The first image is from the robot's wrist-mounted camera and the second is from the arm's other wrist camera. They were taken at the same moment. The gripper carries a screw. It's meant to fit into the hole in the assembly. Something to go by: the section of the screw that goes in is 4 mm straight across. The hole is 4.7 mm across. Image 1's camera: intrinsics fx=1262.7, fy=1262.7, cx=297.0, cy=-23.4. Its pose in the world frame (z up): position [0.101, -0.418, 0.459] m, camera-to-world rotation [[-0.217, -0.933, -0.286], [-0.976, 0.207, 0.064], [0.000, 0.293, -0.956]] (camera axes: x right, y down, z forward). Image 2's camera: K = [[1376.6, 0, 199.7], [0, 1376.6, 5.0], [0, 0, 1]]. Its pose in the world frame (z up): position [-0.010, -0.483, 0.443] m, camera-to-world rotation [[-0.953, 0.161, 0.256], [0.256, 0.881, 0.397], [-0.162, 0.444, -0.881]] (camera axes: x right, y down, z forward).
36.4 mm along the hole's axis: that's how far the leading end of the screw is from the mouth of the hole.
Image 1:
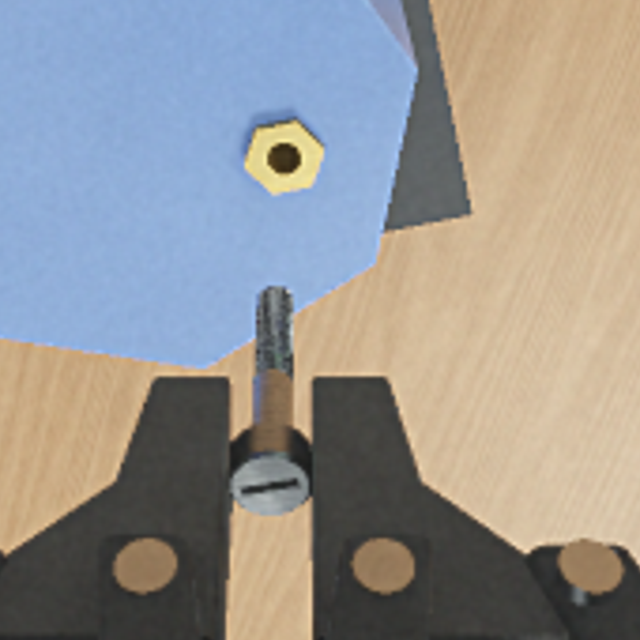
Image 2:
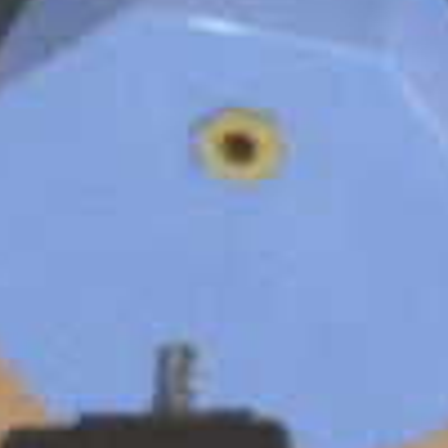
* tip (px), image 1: (275, 299)
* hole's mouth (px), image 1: (284, 158)
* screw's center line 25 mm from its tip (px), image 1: (270, 480)
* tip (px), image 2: (177, 354)
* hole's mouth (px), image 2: (238, 148)
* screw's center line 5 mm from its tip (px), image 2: (174, 390)
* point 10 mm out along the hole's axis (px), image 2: (225, 196)
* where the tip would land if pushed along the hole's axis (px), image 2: (230, 152)
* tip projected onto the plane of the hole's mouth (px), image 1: (280, 152)
